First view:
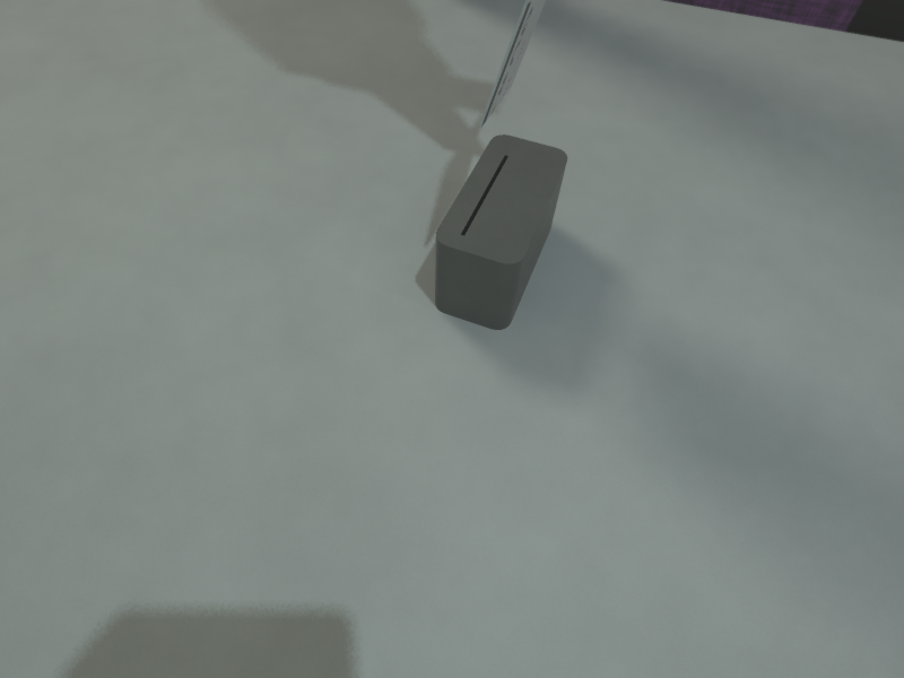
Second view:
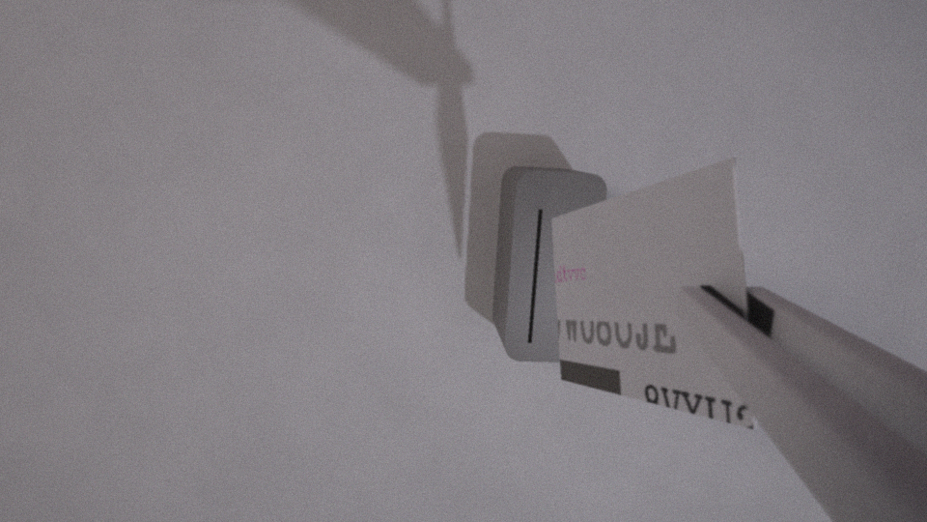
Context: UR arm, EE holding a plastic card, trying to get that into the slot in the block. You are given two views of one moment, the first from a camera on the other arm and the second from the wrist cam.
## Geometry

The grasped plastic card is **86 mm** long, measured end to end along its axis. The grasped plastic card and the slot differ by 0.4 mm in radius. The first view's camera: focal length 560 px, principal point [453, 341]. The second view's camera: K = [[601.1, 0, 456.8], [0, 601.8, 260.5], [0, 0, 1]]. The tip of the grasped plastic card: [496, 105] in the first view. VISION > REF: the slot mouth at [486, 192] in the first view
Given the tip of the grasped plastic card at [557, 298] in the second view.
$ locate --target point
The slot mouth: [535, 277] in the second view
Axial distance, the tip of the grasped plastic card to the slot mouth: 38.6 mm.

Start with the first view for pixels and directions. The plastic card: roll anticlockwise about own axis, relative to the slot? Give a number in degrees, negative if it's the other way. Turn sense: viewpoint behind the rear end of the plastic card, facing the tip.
3.3

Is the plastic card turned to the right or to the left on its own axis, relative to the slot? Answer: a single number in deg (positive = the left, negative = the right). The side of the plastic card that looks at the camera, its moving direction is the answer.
-3.3

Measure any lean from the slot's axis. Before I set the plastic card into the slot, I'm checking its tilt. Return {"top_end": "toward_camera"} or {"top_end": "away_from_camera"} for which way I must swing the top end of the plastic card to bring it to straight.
{"top_end": "toward_camera"}

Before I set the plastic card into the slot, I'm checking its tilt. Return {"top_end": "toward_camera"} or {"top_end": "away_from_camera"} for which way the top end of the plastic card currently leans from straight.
{"top_end": "away_from_camera"}

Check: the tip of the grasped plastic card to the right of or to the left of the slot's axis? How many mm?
Right, 0.4 mm

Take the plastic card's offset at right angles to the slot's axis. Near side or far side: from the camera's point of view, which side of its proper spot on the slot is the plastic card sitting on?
Far side

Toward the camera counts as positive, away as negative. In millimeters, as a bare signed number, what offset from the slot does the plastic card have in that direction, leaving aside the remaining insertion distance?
-1.7

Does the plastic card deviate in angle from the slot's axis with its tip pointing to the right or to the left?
Left
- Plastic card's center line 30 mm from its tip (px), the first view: [530, 16]
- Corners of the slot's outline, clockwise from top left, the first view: [504, 156], [507, 157], [465, 234], [461, 233]
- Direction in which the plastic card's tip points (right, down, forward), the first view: [-0.32, 0.69, 0.65]
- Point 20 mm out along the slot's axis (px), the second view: [545, 289]
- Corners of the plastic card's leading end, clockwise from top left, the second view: [551, 222], [554, 222], [563, 375], [560, 375]
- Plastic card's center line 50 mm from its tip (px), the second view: [642, 295]
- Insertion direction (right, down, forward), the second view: [-0.07, -0.20, 0.98]
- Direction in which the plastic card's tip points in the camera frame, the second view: [-0.27, 0.08, 0.96]
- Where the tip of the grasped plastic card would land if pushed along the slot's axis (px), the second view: [535, 273]
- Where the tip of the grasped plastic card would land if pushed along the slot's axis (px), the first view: [487, 190]
